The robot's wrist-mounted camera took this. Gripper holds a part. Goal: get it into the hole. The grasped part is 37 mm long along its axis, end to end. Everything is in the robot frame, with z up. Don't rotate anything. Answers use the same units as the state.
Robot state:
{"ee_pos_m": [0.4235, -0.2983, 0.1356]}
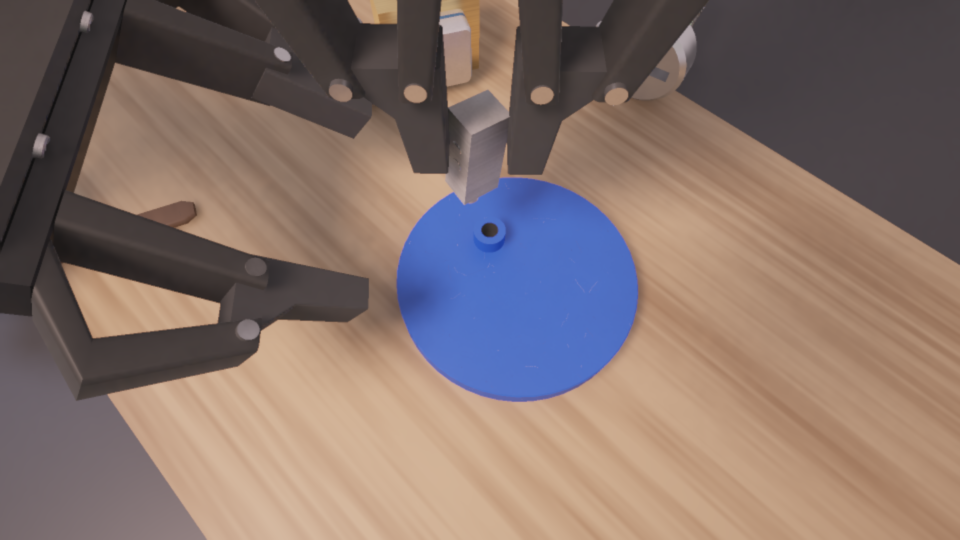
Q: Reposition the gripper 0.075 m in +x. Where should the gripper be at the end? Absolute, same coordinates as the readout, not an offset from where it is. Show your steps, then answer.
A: Now at [0.4235, -0.2983, 0.1356]
Move by [0.0750, 0.0000, 0.0000]
x: 0.4235 + 0.0750 = 0.4985
y: -0.2983 + 0.0000 = -0.2983
z: 0.1356 + 0.0000 = 0.1356
=> [0.4985, -0.2983, 0.1356]
